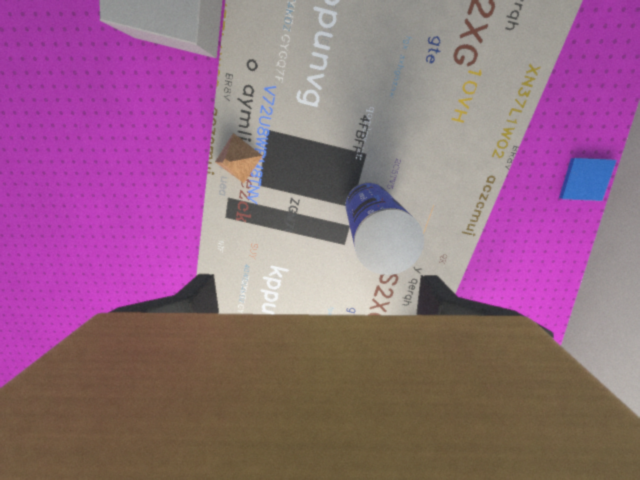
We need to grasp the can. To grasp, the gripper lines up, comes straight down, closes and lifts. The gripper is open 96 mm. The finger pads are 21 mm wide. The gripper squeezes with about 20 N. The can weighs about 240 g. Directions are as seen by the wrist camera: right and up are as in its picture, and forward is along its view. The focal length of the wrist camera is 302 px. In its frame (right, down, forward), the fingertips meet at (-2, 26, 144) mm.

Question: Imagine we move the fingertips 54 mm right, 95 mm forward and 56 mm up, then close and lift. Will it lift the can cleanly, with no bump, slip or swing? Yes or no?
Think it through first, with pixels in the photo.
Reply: Open fingertips: (324, 202) and (446, 202)
Their height above the table: 116 mm
Way in: clear.
The fingers overlap it by 18 mm from their tips.
They meet a corner or a slope.
That's too steep for friction to hold.
Answer: No

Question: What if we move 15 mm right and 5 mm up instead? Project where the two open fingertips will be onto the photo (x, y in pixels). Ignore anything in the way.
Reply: (247, 281) and (449, 283)

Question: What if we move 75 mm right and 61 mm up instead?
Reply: (372, 167) and (576, 166)

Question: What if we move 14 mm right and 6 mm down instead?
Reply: (246, 306) and (448, 308)

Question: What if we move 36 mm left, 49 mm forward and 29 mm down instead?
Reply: (186, 325) and (336, 326)
